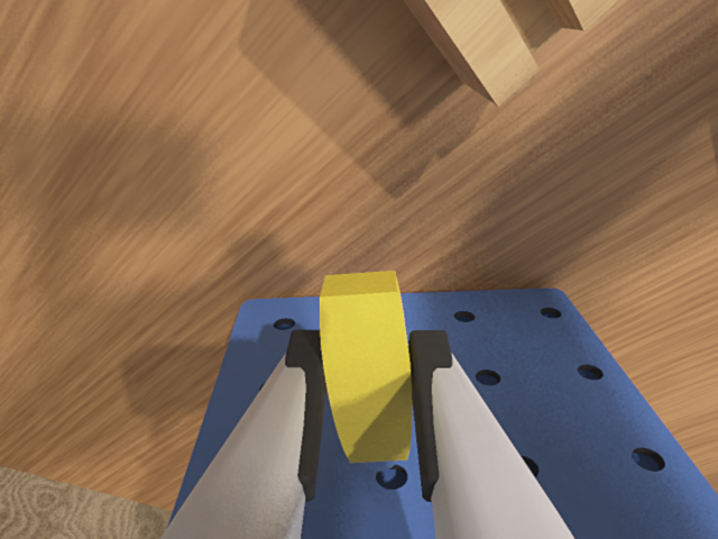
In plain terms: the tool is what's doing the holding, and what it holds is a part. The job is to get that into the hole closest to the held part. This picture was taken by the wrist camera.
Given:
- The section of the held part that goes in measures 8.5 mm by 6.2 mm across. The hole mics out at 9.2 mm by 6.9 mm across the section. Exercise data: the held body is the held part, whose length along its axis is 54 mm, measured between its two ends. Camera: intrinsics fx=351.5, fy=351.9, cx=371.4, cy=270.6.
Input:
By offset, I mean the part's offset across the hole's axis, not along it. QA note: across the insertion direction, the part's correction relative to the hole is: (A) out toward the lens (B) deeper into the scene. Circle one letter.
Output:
B

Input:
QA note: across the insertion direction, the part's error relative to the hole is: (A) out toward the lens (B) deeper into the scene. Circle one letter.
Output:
A

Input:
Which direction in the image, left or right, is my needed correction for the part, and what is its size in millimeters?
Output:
Right, 3.5 mm

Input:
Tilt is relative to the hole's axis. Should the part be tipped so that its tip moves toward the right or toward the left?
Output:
Its tip should move toward the left.

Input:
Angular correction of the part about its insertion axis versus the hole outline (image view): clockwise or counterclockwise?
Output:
counterclockwise

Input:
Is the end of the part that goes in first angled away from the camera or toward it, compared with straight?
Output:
toward
